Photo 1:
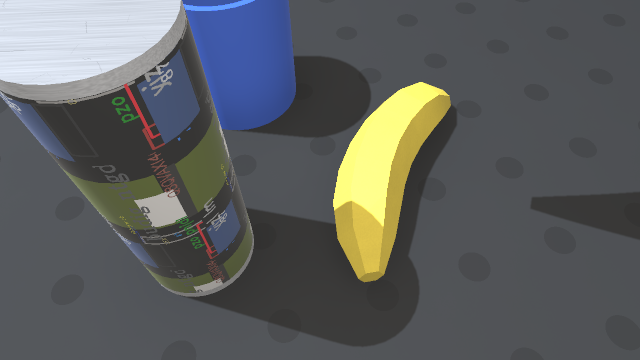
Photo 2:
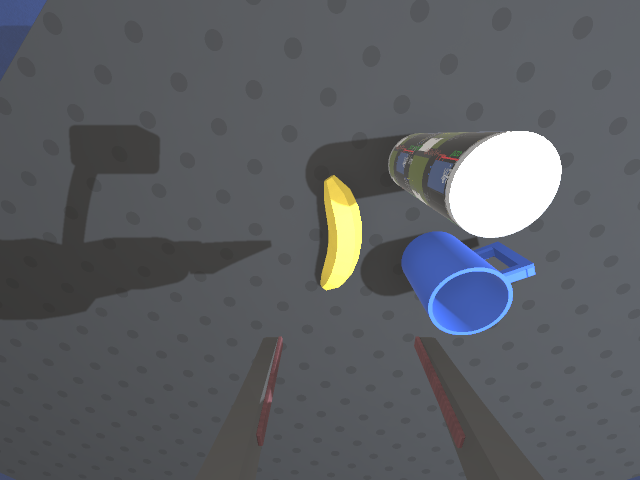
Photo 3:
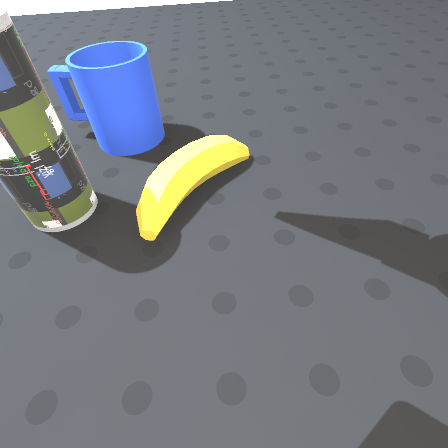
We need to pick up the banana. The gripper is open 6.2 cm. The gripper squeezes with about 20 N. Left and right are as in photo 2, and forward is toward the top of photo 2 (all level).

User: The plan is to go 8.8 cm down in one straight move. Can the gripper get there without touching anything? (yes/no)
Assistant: yes
